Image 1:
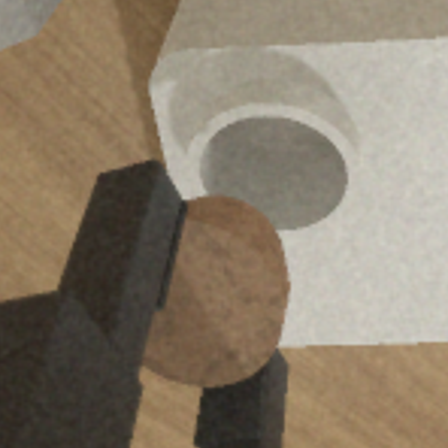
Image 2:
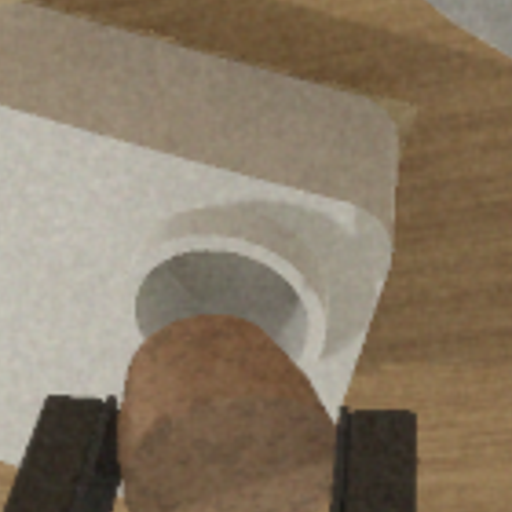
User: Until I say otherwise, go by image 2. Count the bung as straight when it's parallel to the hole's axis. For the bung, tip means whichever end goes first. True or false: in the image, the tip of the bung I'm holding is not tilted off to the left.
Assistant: False
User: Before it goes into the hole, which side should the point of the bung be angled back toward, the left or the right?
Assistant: It should be angled back toward the right.
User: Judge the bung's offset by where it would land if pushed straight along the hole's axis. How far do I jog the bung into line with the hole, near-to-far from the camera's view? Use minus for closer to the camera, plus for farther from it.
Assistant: +8 mm
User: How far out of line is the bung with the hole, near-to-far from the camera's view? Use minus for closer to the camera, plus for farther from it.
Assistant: -8 mm
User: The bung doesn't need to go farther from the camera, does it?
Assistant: Yes, it does.
